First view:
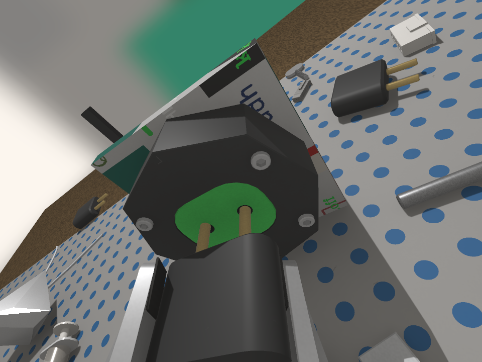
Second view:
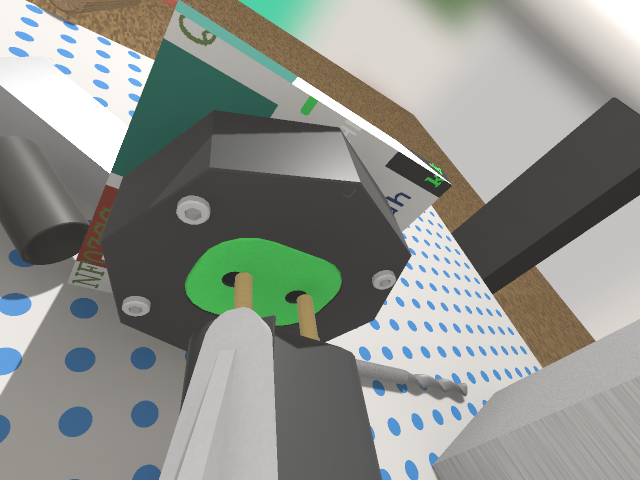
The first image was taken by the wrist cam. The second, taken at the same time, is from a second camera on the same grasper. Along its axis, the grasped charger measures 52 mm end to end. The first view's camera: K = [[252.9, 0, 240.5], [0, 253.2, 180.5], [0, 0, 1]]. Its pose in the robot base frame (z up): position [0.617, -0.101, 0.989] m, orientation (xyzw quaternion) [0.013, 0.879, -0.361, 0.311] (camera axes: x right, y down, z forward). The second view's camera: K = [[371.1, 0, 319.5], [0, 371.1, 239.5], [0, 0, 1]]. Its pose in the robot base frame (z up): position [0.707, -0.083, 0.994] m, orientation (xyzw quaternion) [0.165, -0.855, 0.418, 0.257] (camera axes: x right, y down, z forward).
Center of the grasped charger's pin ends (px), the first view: [224, 217]
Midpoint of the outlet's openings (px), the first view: [225, 220]
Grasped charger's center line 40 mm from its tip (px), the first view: [215, 326]
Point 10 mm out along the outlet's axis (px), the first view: [224, 240]
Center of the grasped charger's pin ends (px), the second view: [275, 287]
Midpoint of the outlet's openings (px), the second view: [266, 288]
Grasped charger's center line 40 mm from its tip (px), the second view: [285, 452]
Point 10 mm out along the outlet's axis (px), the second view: [269, 320]
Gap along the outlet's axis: 0.8 mm
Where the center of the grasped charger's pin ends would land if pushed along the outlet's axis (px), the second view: [275, 285]
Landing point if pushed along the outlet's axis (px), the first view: [224, 215]

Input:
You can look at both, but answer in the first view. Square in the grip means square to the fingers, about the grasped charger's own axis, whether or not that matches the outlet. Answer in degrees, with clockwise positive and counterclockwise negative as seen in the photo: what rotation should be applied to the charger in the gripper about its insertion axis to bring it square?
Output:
+32°

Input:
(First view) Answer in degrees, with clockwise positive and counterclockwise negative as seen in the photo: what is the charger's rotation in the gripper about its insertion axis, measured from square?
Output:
-32°

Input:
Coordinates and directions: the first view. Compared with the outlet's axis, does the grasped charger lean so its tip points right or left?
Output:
Right

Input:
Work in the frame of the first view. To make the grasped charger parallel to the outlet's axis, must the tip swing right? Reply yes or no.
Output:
No

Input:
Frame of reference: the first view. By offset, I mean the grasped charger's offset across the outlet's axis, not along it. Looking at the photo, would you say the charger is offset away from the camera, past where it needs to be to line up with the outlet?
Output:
No

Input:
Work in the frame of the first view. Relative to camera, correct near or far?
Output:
Far

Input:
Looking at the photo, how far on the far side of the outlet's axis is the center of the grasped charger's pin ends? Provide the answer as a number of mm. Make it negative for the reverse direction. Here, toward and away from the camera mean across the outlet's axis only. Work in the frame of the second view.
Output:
-1.1

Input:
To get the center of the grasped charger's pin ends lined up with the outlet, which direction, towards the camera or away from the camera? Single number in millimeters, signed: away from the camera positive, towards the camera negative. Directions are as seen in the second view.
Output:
1.1
